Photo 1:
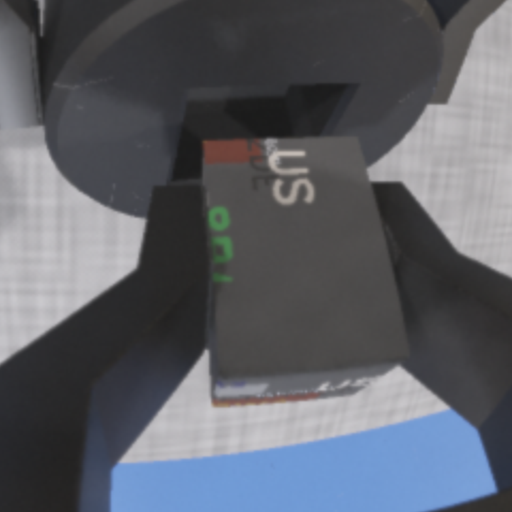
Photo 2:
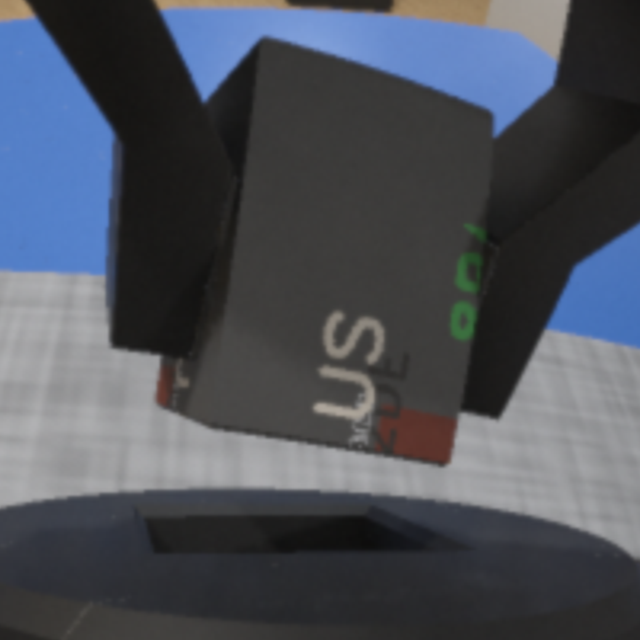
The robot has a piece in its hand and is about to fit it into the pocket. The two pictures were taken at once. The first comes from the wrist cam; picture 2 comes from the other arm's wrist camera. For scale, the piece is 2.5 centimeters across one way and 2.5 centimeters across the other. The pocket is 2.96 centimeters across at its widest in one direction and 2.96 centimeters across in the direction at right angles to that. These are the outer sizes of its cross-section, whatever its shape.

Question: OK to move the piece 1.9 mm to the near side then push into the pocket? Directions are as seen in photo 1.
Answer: No. That move goes the wrong way. Tilt the piece's back end 6 deg right and 6 deg to the far side, pivoting on its leading end. Twist it 8 deg clockwise, as seen from its back end. Shift the piece 1.9 mm to the far side. Then guide it straight in.
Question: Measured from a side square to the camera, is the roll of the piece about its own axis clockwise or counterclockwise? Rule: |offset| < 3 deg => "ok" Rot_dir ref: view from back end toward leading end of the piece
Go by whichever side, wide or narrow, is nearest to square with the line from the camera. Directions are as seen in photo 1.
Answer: Clockwise
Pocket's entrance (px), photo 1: (256, 140)
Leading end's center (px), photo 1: (272, 180)
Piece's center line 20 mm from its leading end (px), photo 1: (287, 285)
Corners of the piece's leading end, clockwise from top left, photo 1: (206, 140), (353, 136), (322, 211), (203, 217)
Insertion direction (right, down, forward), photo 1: [-0.16, -0.85, 0.51]
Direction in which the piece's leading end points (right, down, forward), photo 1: [-0.02, -0.82, 0.57]
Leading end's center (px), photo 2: (289, 432)
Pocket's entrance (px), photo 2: (282, 523)
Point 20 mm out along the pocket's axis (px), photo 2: (284, 341)
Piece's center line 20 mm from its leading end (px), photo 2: (317, 248)
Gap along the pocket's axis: 10.1 mm
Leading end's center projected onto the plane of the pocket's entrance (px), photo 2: (287, 526)
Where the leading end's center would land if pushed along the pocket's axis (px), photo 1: (258, 134)
